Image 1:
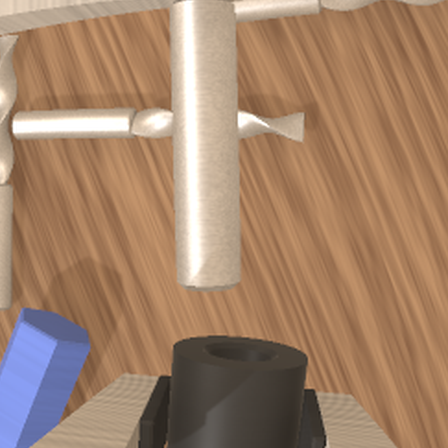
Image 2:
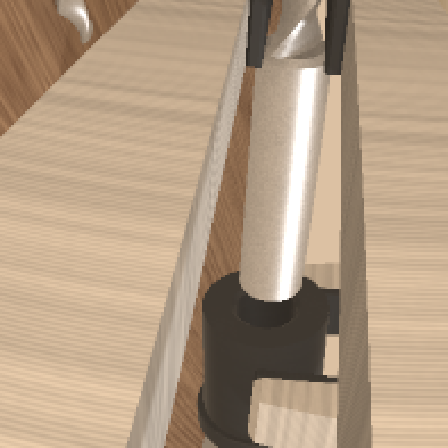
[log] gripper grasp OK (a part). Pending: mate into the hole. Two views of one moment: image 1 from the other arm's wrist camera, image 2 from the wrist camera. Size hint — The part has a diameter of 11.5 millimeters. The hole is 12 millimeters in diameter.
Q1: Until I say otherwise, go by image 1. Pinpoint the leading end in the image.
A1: [209, 286]
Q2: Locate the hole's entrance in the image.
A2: [240, 351]
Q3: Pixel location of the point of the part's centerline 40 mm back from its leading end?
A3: [203, 62]
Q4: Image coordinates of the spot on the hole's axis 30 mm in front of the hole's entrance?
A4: [255, 187]
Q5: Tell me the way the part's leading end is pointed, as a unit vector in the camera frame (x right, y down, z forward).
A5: [0.02, 0.97, 0.25]
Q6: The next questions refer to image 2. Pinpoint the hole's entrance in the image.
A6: [265, 305]
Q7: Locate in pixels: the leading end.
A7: [270, 283]
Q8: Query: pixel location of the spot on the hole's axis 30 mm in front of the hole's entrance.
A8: [270, 182]
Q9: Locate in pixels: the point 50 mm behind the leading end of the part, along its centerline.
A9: [294, 51]
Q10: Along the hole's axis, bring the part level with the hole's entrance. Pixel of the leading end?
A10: [268, 327]
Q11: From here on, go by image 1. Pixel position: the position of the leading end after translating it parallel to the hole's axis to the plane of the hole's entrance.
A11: [204, 349]
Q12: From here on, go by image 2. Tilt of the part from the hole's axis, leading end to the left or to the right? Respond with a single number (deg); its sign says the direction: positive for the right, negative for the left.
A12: -2.6
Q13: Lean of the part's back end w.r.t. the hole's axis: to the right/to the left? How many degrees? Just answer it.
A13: right, 2.6°
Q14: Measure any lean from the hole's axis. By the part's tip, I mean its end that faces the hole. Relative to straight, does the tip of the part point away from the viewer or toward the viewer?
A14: away
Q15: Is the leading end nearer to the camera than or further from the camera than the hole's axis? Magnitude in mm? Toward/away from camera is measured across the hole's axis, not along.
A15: nearer, 6.8 mm
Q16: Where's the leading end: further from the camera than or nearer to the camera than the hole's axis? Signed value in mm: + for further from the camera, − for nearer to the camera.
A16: -6.8
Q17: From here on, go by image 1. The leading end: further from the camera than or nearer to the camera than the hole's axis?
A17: nearer
